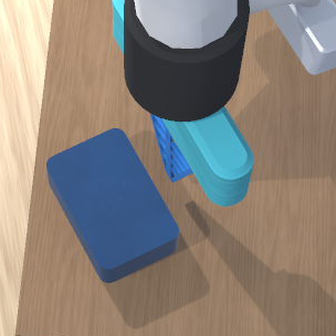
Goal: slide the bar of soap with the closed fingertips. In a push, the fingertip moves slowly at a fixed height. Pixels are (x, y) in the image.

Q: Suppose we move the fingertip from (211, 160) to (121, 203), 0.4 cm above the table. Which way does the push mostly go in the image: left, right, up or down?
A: left

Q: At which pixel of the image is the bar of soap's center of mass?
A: (112, 204)

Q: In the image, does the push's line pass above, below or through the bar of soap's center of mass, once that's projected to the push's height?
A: Through it

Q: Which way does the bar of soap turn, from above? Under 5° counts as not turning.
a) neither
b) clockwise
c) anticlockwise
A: a
